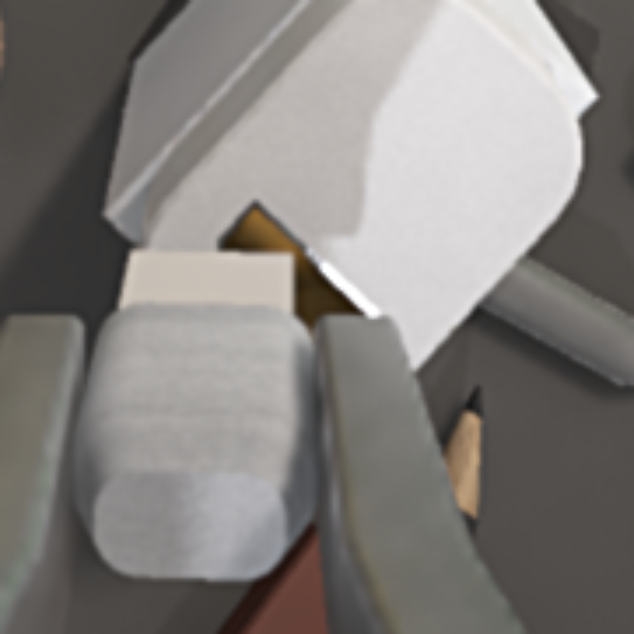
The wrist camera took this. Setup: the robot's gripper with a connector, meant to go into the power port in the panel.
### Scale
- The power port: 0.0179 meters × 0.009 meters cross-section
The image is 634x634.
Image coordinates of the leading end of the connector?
(211, 290)
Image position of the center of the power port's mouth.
(285, 288)
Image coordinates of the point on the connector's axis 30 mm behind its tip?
(193, 480)
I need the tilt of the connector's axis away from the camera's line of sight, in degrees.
29°
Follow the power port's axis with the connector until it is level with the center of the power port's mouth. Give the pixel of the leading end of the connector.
(213, 251)
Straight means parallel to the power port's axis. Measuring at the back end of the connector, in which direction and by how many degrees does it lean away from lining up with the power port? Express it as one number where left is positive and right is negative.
+2°
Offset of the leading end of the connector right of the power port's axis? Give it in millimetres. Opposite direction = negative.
-8.4
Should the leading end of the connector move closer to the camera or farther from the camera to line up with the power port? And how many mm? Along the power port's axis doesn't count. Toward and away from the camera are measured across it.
Farther, 4.3 mm
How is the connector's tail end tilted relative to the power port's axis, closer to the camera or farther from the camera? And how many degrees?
0°
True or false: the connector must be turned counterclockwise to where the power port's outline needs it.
False
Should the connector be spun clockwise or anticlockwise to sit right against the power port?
clockwise
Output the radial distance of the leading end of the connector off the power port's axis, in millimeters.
9.4 mm
